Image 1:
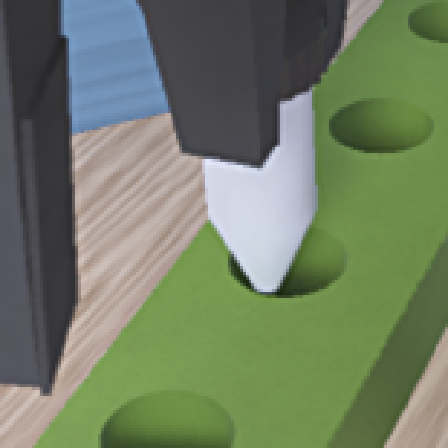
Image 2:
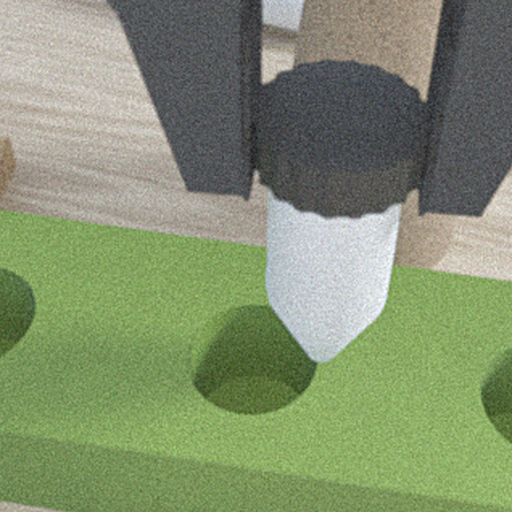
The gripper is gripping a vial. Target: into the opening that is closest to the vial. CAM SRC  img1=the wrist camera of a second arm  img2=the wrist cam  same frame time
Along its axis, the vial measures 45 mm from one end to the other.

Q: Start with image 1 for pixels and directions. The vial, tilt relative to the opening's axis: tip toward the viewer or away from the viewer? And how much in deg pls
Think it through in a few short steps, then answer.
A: If it were straight, the vial would be seen about 52° from end-on
It's seen about 52° from end-on
Its top leans 52 - 52 = 0°
Answer: 0°
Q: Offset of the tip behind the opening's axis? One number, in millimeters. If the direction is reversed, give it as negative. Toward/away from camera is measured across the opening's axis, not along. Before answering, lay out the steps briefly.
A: Image 1: tip at (267, 283), opening at (288, 259)
Image 2: tip at (321, 350), opening at (252, 356)
Let g be the gap along the axis, d the offset away from image 1's camera, and s the offset to the right in image 1
s ≈ -3.5 mm
In image 1 it looks -3.5 mm out along the axis: 0.79 g + 0.61 d + 0.01 s = -3.5
In image 2 it looks 9.9 mm across the axis (right is positive): -0.97 d - 0.25 s = 9.9
Solving: g = 2.8 mm, d = -9.3 mm
Answer: -9.3
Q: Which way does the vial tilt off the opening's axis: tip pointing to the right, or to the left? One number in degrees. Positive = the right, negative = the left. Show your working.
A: Tip at (267, 283)
20 mm back along its center line: (260, 176)
If it were straight, that would be at (260, 176)
The difference has a component of 0.0 px to the left
At about 6.83 px/mm, that's 0.0 / 6.83 = 0.0 mm
Its top leans asin(0.0 / 20) = 0° that way
Answer: 0
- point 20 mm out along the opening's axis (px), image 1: (282, 156)
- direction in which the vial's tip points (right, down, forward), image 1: [0.03, 0.76, 0.65]
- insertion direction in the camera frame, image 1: [0.03, 0.76, 0.65]
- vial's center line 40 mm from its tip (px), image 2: (339, 144)
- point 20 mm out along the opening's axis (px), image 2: (252, 267)
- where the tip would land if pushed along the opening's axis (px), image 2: (320, 361)
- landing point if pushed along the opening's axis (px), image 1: (268, 297)
